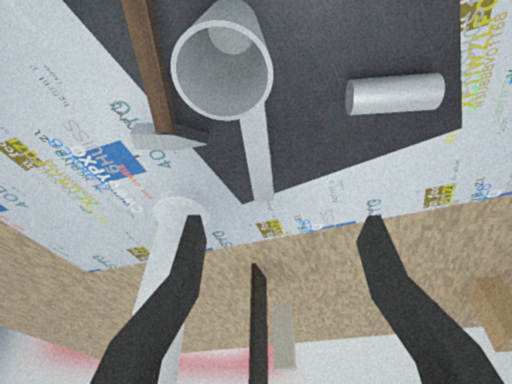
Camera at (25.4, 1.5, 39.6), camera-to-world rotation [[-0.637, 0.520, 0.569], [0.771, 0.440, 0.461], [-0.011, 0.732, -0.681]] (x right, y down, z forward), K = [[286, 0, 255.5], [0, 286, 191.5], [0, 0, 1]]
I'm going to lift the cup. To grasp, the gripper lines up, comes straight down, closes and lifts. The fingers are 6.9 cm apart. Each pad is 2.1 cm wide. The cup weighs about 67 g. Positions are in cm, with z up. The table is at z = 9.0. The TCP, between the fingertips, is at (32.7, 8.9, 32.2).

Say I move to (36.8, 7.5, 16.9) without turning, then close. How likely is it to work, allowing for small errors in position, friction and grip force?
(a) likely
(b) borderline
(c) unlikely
b

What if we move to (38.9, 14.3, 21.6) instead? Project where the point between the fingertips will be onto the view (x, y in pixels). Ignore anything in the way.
(272, 186)

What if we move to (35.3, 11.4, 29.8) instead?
(280, 230)
